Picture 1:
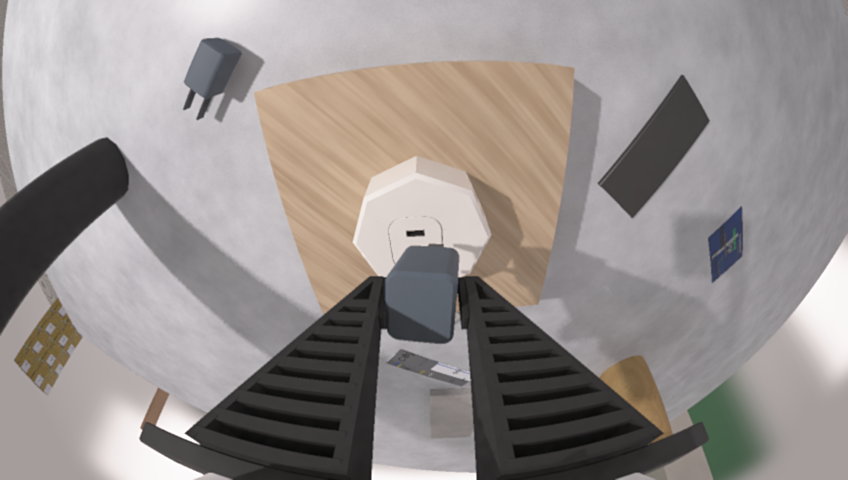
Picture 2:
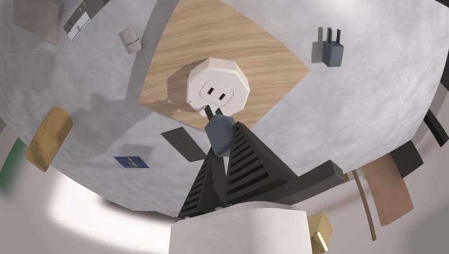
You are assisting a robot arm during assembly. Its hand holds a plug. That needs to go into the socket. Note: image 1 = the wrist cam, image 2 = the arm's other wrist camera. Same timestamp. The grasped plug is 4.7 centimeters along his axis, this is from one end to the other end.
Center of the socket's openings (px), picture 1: (416, 245)
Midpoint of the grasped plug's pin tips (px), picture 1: (436, 259)
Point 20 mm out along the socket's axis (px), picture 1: (415, 274)
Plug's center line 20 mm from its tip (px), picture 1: (430, 276)
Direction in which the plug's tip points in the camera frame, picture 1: [0.13, -0.24, 0.96]
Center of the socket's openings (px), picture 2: (216, 94)
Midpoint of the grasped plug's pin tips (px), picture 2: (211, 108)
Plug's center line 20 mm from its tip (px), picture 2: (219, 124)
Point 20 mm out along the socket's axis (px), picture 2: (215, 107)
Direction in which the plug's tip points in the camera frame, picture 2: [-0.37, -0.75, 0.55]
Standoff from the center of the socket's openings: 12 mm
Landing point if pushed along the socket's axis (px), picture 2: (212, 100)
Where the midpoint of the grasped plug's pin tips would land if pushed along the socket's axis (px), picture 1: (435, 243)

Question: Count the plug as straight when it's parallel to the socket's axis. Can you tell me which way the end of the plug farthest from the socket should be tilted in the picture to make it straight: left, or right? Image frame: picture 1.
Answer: Right

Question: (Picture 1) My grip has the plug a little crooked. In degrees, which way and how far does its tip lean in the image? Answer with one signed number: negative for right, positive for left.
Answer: -7°

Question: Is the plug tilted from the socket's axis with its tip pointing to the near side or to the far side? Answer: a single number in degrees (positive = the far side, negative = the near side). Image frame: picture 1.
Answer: 21

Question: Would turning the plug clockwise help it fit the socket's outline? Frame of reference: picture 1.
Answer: No.

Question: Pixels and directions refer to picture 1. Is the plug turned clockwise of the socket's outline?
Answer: Yes.

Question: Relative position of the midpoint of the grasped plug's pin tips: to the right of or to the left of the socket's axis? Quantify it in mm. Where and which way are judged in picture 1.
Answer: 8 mm right

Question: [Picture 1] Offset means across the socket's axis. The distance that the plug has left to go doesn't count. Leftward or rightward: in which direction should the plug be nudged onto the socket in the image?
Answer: Leftward

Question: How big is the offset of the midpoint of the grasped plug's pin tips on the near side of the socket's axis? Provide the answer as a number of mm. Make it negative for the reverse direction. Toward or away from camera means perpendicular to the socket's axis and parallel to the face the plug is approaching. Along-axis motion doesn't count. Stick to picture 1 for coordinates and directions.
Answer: 1

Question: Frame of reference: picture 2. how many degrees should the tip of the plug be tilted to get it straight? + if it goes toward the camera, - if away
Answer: -5°

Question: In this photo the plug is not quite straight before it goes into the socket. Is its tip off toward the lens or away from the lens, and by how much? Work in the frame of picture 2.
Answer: Toward the lens, 5°
